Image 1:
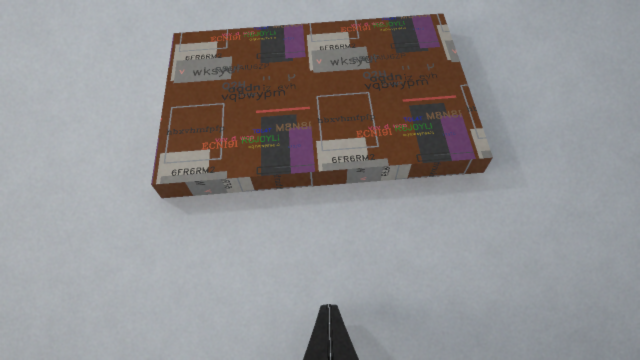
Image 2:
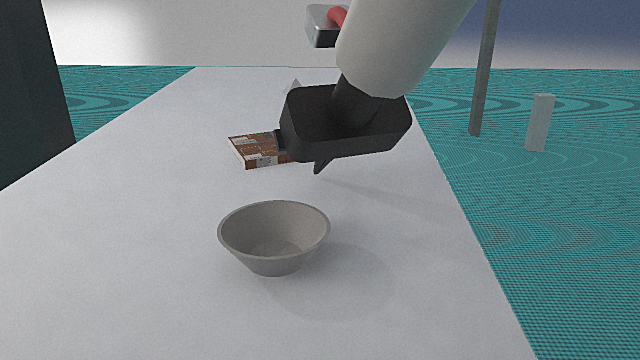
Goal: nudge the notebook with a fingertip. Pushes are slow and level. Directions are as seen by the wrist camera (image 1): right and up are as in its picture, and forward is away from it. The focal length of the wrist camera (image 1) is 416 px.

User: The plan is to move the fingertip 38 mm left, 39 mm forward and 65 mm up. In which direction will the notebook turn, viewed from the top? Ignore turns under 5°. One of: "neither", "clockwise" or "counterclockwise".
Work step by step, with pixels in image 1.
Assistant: The push goes from (329, 308) to (247, 147).
In image 1, it goes mostly up.
The center of mass is at (315, 97).
The push's line passes left of the center of mass.
Pushing up, left of the center of mass, turns it clockwise.
Answer: clockwise
